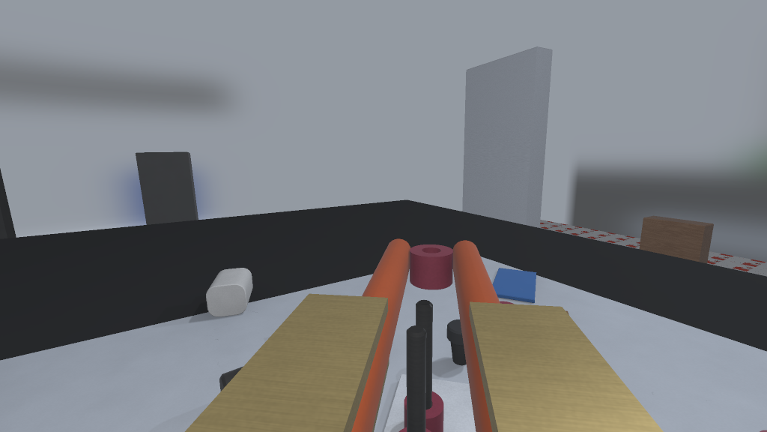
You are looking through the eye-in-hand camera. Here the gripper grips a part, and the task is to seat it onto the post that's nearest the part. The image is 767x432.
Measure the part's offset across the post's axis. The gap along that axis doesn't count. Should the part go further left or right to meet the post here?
left
